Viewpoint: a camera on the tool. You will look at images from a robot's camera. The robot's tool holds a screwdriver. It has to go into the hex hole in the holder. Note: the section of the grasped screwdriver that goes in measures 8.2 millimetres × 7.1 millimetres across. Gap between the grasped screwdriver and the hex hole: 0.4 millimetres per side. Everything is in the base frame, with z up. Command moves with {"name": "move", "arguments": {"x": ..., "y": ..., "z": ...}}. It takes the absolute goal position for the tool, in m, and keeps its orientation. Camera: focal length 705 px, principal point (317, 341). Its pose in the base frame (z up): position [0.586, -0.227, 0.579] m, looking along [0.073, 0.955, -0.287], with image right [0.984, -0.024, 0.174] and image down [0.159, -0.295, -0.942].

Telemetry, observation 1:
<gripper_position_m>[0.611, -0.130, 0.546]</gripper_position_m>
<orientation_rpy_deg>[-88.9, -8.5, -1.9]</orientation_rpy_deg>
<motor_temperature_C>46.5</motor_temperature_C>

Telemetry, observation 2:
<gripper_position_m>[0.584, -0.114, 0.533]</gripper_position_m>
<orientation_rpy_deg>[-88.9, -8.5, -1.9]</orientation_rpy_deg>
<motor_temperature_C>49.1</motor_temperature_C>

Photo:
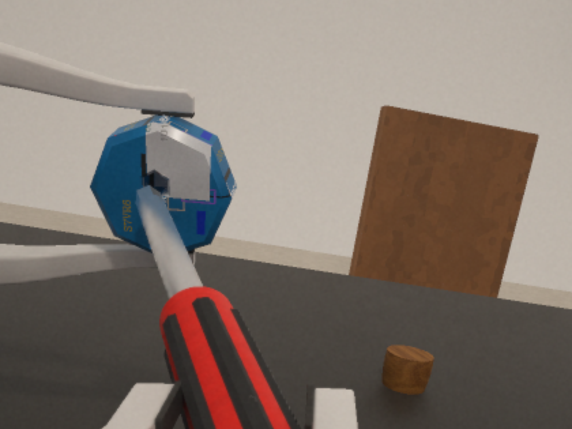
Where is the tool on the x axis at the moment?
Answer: 0.584 m
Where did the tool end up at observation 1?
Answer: [0.611, -0.130, 0.546]
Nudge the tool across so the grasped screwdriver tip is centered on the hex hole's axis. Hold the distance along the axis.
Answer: {"name": "move", "arguments": {"x": 0.585, "y": -0.114, "z": 0.534}}
